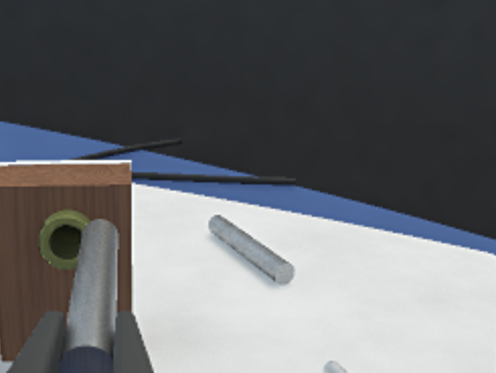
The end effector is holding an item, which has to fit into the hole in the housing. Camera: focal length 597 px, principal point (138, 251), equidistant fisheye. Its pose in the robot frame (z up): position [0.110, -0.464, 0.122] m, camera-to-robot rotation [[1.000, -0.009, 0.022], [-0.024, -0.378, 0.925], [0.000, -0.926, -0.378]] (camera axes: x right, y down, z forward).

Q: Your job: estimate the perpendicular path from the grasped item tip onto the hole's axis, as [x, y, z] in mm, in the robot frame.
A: [-11.3, 0.0, -5.0]

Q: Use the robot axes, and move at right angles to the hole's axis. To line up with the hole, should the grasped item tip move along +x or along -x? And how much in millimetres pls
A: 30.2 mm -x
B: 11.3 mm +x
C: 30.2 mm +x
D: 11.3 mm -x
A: D

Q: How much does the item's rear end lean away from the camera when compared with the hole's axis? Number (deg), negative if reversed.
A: 0

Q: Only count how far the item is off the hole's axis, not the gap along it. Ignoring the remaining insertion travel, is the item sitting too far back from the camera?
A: No.

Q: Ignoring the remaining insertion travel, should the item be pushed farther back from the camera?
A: Yes.
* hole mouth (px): (66, 243)
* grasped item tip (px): (100, 236)
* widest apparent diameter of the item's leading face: 36 px
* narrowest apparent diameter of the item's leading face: 34 px
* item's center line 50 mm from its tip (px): (92, 310)
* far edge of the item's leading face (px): (97, 252)
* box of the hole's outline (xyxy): [48, 226, 85, 260]
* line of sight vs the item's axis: 21 deg
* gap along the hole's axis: 6.4 mm
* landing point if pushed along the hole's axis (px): (100, 229)
